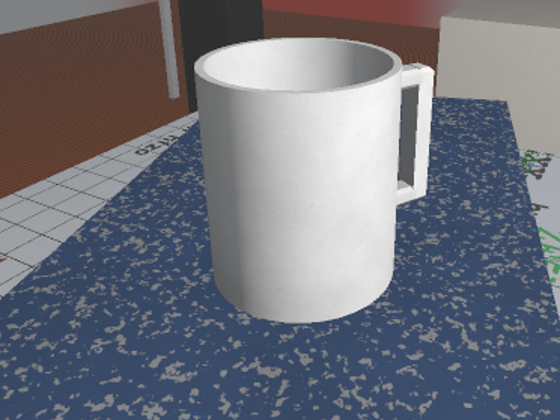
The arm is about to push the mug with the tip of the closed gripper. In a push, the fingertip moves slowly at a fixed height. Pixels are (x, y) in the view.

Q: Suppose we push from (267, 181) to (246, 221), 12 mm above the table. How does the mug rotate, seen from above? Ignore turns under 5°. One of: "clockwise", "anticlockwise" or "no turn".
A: anticlockwise
